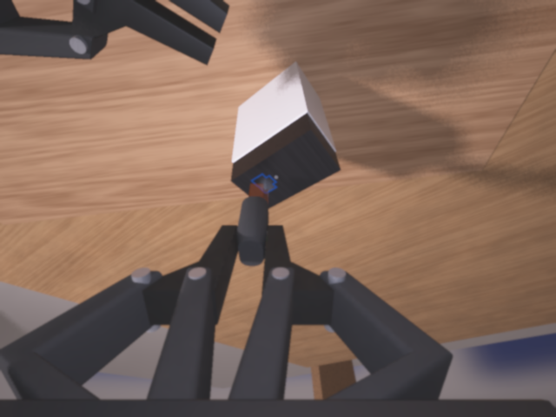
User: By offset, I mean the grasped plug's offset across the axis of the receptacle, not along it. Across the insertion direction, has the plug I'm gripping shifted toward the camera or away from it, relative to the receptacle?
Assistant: It has shifted toward the camera.
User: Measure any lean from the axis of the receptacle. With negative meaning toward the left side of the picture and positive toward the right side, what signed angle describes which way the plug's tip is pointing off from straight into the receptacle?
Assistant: +3°
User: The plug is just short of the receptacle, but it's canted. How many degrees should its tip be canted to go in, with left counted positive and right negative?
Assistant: +3°
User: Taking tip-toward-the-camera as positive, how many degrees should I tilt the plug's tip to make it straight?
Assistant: 10 degrees
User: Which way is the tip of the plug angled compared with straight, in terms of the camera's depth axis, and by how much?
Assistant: Away from the camera, 10°
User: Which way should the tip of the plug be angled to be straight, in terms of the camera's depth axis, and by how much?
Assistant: Toward the camera, 10°
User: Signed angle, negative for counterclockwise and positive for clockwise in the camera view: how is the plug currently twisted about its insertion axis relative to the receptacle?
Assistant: 37°
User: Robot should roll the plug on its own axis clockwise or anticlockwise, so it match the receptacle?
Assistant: anticlockwise
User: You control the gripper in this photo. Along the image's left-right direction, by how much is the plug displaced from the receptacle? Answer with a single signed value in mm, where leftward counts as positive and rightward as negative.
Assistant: +3.5 mm
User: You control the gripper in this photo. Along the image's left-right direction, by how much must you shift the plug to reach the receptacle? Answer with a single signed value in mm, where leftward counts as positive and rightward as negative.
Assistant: -3.5 mm
